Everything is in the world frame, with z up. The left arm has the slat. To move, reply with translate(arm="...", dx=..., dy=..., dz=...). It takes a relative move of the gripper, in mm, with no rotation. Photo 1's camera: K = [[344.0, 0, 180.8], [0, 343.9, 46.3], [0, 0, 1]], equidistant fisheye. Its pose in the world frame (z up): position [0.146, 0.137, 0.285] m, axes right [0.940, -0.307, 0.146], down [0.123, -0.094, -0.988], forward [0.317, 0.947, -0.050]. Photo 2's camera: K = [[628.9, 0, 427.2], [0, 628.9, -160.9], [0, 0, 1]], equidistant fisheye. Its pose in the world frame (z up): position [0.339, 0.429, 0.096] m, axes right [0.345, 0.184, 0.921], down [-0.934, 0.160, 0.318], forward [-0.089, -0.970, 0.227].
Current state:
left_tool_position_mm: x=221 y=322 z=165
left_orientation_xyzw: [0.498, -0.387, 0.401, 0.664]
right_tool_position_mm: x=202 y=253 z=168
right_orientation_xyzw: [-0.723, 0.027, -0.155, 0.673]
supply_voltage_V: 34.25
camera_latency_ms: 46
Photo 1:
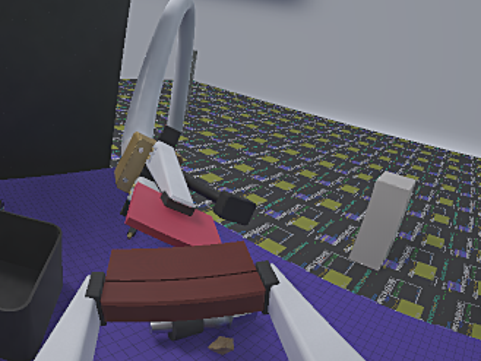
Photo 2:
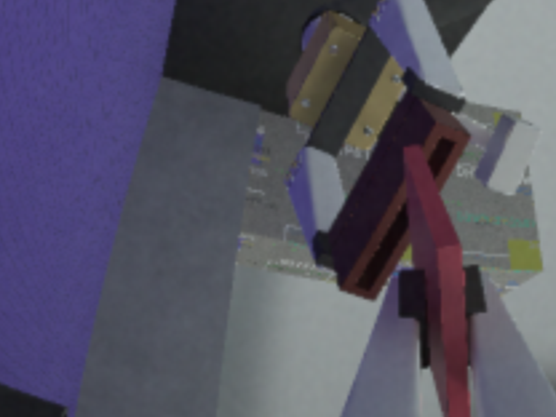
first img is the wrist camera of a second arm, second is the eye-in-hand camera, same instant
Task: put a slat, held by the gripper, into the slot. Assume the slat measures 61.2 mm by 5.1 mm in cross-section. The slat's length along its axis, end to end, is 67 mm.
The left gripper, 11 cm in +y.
translate(arm="left", dx=0, dy=110, dz=0)

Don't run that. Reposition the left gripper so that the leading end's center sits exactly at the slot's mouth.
translate(arm="left", dx=-1, dy=-8, dz=-3)
